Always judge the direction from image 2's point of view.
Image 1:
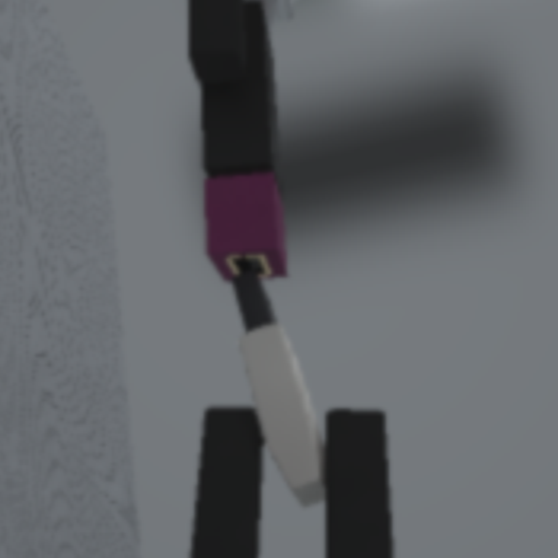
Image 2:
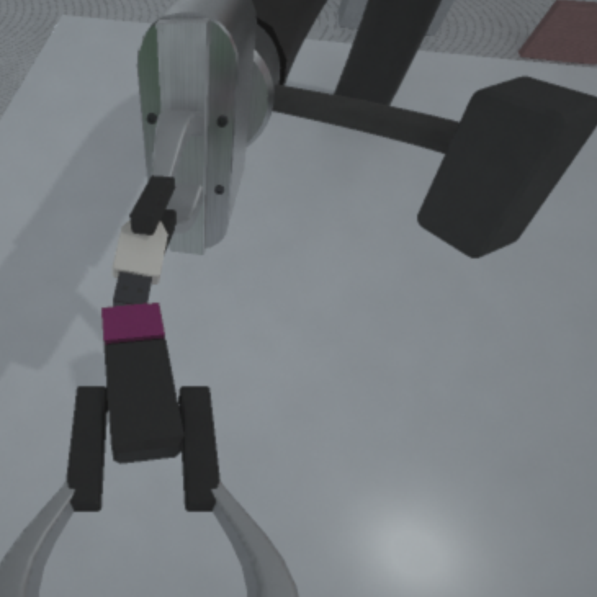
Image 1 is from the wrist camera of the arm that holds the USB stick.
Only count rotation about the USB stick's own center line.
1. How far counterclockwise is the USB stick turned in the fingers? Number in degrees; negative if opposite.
-11
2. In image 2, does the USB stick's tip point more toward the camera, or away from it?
Toward
